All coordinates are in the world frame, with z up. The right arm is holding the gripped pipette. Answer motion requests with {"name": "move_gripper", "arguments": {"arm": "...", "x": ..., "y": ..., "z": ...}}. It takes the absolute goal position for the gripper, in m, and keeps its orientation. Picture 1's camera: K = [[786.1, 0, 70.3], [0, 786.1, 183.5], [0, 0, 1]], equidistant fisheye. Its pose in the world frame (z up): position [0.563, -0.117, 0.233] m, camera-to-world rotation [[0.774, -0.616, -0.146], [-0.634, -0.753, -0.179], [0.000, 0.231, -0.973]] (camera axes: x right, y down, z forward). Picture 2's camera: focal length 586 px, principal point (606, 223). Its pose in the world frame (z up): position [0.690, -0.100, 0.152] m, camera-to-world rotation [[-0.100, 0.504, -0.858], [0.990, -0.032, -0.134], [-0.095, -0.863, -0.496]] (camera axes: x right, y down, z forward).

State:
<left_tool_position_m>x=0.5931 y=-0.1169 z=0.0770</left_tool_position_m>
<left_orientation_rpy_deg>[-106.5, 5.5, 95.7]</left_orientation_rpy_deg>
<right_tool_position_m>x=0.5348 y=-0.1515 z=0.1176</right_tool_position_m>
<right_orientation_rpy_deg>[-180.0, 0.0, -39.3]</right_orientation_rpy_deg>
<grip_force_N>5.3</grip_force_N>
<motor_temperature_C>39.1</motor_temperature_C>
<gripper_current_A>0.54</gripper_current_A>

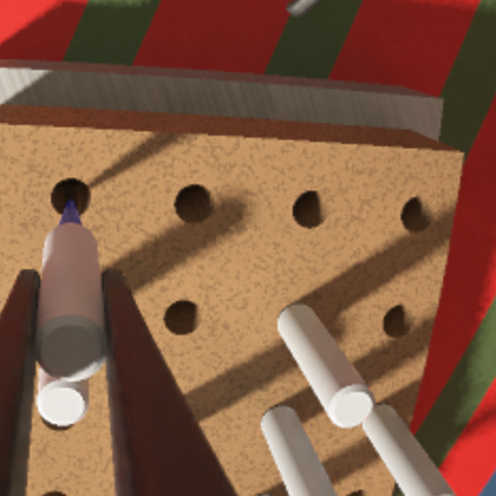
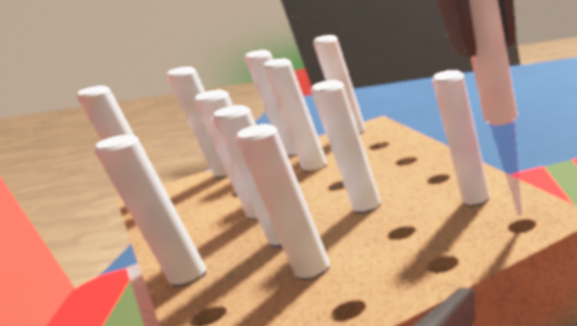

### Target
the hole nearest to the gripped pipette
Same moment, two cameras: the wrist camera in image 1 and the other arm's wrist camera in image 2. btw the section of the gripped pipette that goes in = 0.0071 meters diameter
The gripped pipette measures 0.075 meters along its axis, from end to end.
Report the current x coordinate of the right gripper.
0.5348
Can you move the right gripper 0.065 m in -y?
{"name": "move_gripper", "arguments": {"arm": "right", "x": 0.5348, "y": -0.2165, "z": 0.1176}}
